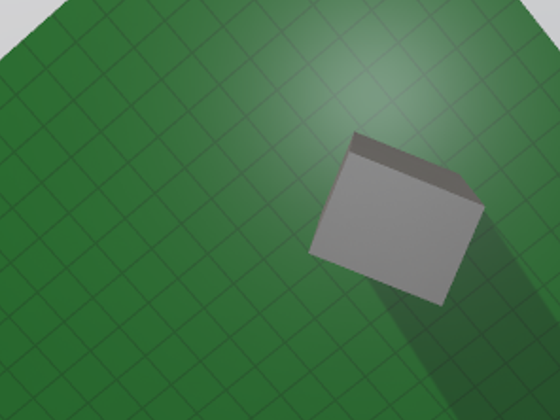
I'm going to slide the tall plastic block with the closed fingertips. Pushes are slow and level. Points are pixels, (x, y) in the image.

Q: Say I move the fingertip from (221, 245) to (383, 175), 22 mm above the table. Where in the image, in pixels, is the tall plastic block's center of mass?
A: (393, 208)

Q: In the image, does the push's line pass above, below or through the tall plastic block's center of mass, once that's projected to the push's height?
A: Above it

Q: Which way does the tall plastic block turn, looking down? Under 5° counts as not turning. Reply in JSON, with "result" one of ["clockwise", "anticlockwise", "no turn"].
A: {"result": "clockwise"}
